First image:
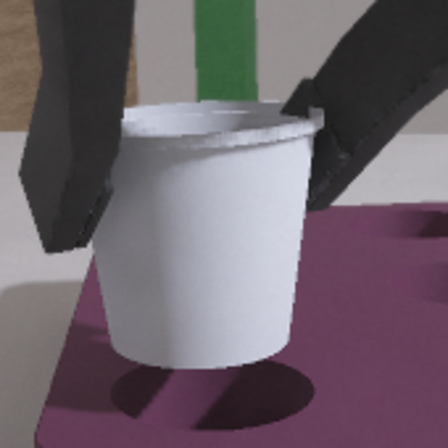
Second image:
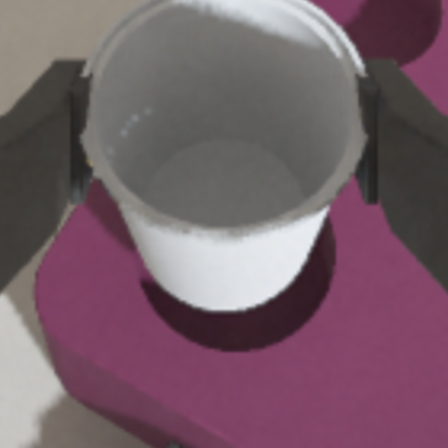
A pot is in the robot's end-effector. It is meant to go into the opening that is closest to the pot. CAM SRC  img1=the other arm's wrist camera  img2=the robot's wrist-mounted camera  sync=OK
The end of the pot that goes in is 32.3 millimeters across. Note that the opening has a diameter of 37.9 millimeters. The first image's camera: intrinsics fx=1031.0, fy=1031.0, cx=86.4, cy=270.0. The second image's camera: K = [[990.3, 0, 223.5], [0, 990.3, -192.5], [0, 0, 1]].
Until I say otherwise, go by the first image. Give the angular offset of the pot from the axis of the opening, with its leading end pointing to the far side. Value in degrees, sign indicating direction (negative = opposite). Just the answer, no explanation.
0
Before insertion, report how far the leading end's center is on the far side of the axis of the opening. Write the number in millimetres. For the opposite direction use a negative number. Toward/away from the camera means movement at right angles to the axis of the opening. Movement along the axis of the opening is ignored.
-1
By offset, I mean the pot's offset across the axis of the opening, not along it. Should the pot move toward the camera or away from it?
away
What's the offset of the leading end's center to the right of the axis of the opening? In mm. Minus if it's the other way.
-2
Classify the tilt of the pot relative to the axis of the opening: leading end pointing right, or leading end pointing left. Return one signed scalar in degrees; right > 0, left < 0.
0
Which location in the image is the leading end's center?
(199, 337)
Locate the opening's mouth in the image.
(211, 389)
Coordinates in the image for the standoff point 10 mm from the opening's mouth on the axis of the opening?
(209, 338)
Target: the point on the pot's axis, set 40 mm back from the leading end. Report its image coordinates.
(191, 119)
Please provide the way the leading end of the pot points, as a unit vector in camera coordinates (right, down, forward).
[0.06, 0.96, 0.26]
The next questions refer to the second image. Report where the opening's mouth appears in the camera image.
(235, 244)
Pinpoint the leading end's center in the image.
(223, 218)
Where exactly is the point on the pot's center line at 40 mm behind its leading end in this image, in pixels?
(223, 95)
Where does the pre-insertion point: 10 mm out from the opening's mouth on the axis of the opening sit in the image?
(235, 219)
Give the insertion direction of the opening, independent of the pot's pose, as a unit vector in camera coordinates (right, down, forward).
[0.00, 0.75, 0.66]
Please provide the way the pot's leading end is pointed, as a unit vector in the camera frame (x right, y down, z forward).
[0.00, 0.75, 0.66]
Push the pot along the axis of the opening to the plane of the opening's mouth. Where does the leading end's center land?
(223, 244)
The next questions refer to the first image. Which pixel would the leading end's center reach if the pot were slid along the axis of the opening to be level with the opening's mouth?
(201, 391)
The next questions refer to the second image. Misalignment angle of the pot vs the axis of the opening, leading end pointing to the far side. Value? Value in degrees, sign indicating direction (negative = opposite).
0
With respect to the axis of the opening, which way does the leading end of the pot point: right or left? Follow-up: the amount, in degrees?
0°
